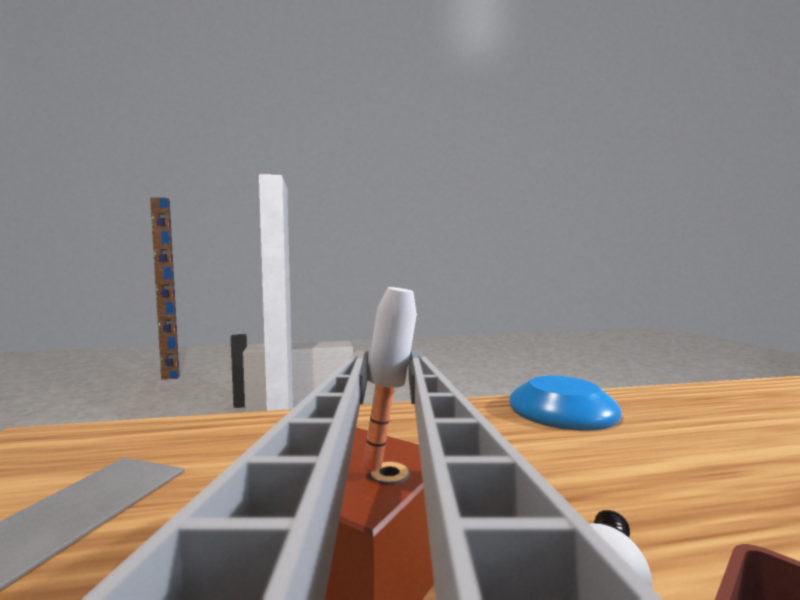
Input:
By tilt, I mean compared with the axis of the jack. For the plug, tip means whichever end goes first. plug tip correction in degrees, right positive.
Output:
9
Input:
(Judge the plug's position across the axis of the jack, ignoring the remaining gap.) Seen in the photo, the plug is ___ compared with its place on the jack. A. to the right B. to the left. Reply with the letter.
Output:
B
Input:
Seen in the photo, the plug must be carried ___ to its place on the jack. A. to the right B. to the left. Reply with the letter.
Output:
A
